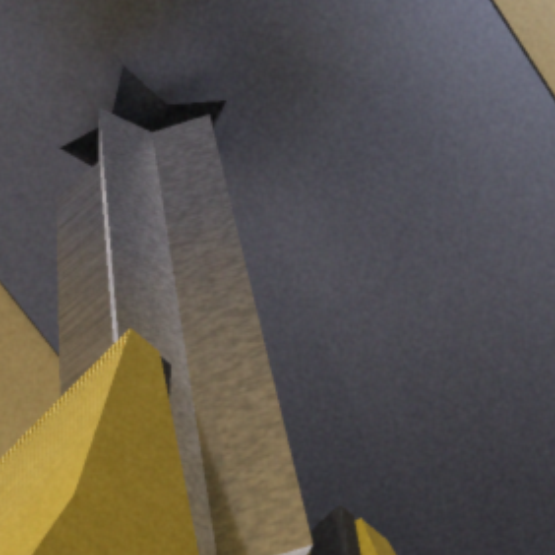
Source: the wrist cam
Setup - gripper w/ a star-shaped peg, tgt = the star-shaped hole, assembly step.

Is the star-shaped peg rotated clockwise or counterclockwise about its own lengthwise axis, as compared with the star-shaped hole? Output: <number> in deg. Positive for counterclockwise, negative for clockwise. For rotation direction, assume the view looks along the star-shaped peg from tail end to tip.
12.8
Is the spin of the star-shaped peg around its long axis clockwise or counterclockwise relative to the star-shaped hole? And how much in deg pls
counterclockwise, 12.8°
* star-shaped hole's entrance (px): x=151, y=150
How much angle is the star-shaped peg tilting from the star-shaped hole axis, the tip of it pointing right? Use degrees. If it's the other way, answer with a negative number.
-7.5
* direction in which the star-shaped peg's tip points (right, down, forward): [-0.09, -0.45, 0.89]
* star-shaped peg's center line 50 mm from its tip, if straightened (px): x=113, y=423
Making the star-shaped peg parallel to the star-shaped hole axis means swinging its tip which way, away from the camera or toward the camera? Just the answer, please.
away
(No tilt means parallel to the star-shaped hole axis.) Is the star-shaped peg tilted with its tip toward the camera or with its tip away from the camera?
It's tilted 8.8° with its tip toward the camera.
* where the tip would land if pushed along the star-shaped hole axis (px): x=149, y=150
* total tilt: 11.5°
